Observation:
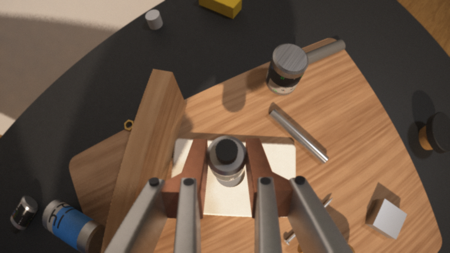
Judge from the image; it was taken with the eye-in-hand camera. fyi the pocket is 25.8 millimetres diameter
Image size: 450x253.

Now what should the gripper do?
Move the held bottle 2.8 mm right. Then guide it straight in.

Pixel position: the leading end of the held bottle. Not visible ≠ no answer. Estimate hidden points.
(226, 165)

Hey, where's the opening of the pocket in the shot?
(230, 172)

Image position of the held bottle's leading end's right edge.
(240, 165)

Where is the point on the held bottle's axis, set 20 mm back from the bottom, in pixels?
(226, 160)

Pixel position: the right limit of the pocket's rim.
(245, 172)

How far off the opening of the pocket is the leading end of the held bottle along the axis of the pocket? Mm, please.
Can't tell exactly when looking along the axis: probably 34 to 55 mm. A look from the side would help.

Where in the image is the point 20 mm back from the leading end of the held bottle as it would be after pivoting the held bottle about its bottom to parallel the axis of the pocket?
(226, 160)

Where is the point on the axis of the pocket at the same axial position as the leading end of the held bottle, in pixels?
(231, 165)

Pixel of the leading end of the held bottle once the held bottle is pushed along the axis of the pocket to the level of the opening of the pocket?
(226, 172)
